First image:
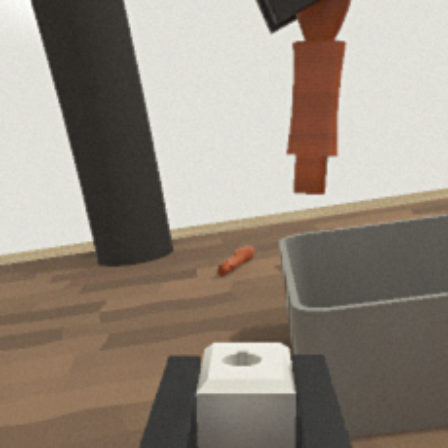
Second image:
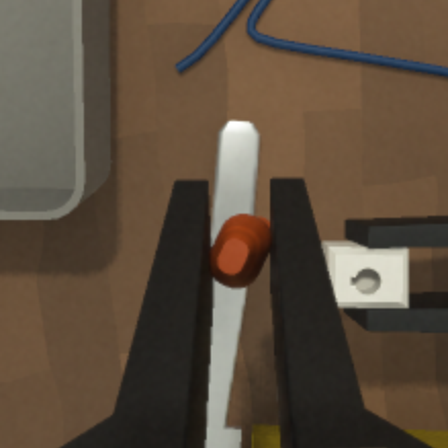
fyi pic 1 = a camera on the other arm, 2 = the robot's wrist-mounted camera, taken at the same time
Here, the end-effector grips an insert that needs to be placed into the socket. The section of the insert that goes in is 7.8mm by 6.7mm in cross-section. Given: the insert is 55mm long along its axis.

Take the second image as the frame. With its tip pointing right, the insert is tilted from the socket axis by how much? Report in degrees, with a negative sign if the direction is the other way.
4
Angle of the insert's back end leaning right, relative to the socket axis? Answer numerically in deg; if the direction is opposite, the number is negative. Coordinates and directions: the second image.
-4
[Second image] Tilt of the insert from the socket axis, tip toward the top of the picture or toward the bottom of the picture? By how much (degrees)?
3 deg down
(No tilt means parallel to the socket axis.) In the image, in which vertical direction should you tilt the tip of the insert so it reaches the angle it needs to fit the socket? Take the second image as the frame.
Up
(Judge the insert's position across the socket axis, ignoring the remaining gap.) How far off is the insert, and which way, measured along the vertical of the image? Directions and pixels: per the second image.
14.1 mm toward the top
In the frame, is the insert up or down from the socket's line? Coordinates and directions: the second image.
It's up from the line in the frame.
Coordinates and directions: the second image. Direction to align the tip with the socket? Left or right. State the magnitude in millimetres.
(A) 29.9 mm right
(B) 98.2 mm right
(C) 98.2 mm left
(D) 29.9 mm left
A
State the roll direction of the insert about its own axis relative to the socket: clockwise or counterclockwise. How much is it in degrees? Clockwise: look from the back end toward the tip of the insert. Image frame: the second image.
24 deg clockwise
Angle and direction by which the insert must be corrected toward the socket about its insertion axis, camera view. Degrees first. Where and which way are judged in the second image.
24° counterclockwise
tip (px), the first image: x=308, y=193
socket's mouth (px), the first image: x=241, y=358
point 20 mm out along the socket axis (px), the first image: x=240, y=245
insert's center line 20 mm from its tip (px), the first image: x=316, y=90
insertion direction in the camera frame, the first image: [0.01, 0.94, 0.34]
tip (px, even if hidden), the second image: x=256, y=238
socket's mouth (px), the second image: x=368, y=281
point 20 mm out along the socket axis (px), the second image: x=383, y=296
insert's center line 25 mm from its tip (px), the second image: x=248, y=244
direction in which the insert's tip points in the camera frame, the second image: [0.07, 0.05, 1.00]
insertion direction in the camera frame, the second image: [-0.01, -0.01, 1.00]
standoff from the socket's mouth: 24.9 mm
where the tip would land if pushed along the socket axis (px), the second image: x=255, y=228
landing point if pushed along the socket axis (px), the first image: x=306, y=310
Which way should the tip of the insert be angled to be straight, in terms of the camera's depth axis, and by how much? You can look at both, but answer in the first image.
Away from the camera, 5°
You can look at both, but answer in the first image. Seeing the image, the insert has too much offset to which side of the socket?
The right
